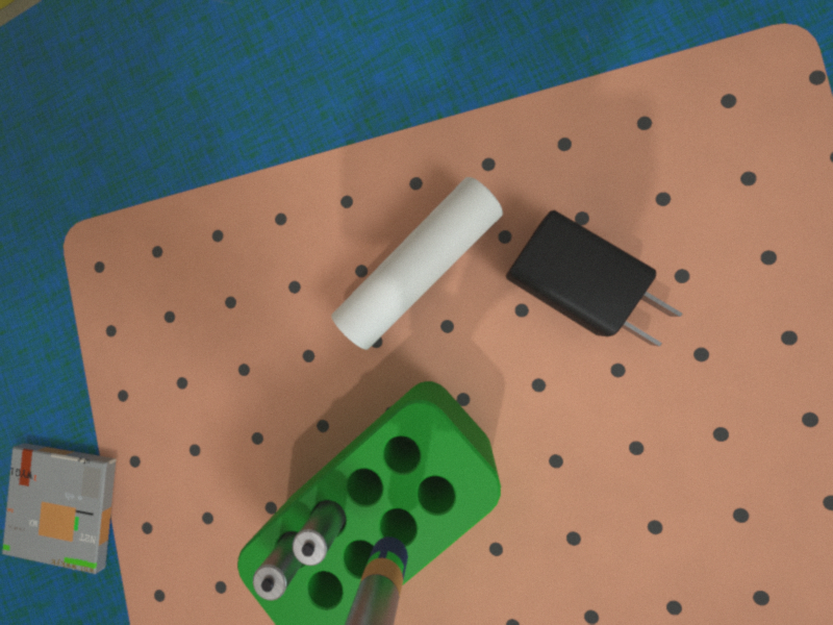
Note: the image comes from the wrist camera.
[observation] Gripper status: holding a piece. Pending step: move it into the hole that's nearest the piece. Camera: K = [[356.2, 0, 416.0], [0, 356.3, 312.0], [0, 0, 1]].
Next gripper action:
It's lined up and straight, so push it straight in.
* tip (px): [390, 554]
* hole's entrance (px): [397, 527]
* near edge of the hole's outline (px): [403, 509]
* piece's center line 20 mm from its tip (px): [373, 611]
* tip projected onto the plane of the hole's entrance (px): [398, 527]
